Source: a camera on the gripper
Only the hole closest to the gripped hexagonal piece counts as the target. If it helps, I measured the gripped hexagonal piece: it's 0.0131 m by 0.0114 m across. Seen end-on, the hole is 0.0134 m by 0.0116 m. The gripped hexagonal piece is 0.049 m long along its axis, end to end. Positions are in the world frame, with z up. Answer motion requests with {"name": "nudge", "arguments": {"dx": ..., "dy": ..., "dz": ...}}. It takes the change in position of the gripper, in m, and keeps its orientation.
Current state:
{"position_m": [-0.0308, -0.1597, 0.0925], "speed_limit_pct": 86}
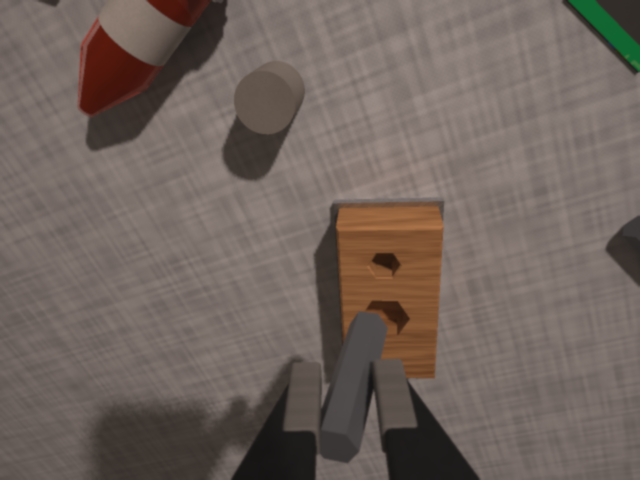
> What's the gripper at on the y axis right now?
-0.1597 m
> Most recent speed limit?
86%
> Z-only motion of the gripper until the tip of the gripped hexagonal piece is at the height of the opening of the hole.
{"name": "nudge", "arguments": {"dx": 0.0000, "dy": 0.0000, "dz": -0.0436}}
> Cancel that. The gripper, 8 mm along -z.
{"name": "nudge", "arguments": {"dx": 0.0000, "dy": 0.0000, "dz": -0.0080}}
